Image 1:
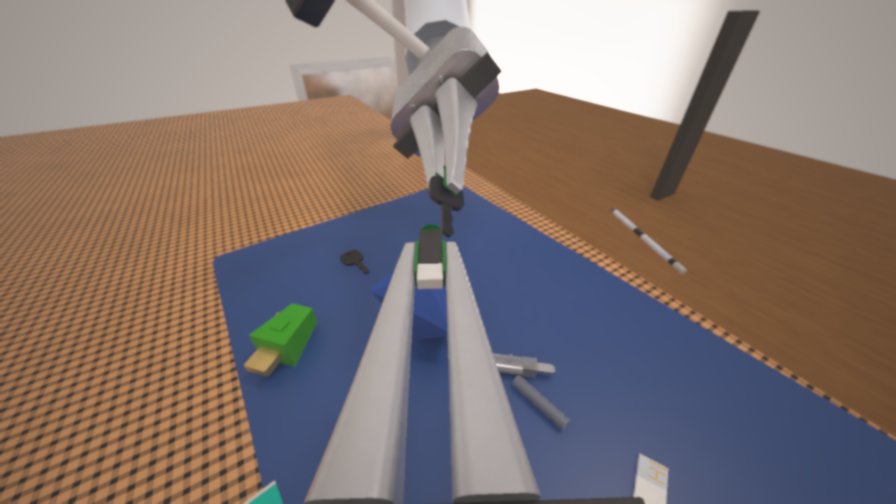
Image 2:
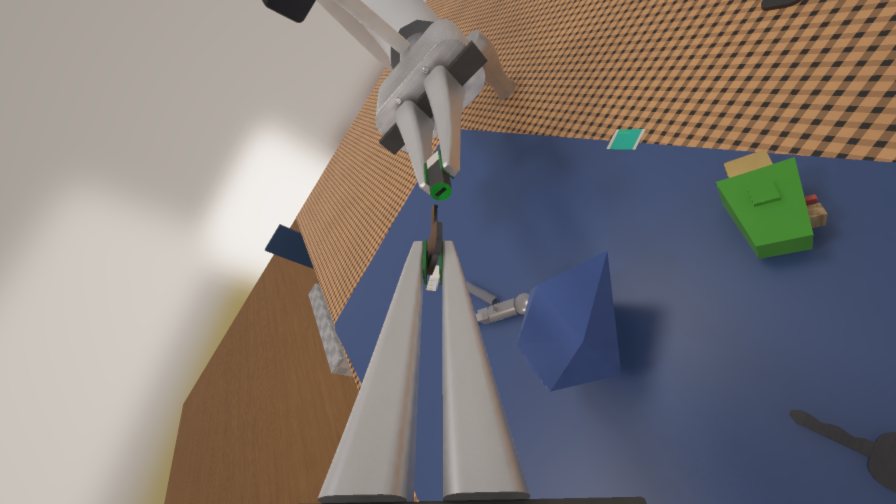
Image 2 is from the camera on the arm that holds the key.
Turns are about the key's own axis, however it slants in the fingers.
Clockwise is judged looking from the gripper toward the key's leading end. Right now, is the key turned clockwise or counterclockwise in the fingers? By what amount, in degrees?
16.6 deg clockwise

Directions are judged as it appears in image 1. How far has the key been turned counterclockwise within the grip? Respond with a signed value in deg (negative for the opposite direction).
+16.6
